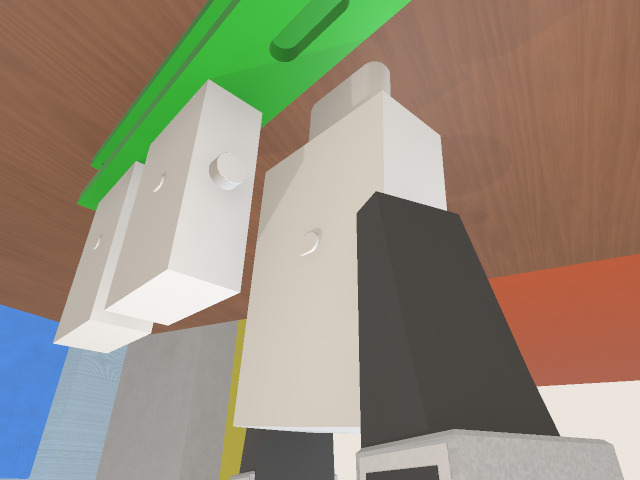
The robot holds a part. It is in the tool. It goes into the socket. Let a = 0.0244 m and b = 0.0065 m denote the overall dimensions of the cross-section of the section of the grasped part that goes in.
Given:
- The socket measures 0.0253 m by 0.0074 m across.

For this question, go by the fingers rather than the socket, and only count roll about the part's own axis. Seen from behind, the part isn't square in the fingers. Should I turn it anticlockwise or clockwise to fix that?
anticlockwise
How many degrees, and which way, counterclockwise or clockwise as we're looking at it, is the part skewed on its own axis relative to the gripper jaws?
18.3 degrees clockwise
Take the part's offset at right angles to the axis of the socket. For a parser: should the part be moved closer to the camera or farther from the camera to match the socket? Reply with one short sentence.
It should be moved closer to the camera.
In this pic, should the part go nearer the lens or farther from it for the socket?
Nearer
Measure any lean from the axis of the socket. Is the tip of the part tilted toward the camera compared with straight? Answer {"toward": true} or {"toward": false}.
{"toward": true}
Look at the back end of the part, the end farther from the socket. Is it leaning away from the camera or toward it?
Away
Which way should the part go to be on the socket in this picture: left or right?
left
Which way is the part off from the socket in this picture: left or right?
right
